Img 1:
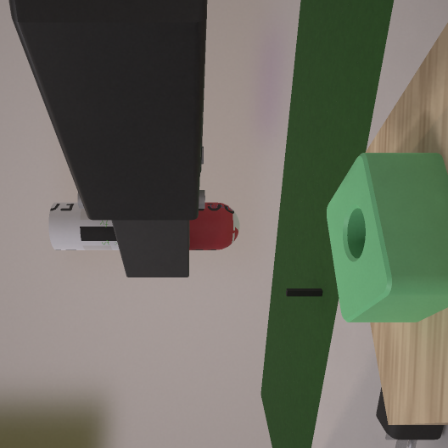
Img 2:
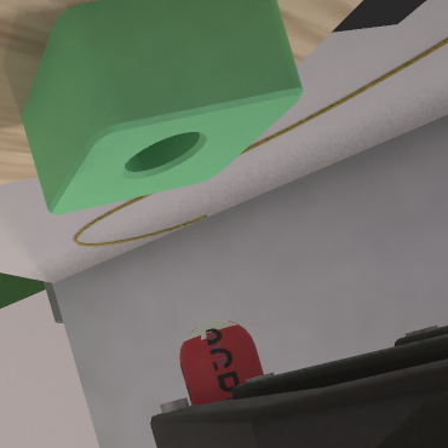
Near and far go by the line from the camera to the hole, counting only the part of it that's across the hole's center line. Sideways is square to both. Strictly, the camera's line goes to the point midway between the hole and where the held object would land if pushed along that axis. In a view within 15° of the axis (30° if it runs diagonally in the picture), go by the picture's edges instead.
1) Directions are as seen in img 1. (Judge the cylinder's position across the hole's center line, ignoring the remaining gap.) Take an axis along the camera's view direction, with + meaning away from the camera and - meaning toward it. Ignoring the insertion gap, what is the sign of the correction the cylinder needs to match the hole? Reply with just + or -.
+

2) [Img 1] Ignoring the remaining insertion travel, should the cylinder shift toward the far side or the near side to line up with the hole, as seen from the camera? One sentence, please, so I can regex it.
It should shift toward the far side.

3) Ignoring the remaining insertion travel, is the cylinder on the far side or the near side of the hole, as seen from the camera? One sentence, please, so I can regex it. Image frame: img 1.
It is on the near side.

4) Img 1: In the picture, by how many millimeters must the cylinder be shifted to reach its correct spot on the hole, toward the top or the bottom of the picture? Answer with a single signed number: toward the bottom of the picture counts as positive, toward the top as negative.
+2.6 mm

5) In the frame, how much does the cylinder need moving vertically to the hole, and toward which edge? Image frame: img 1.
2.6 mm, toward the bottom edge
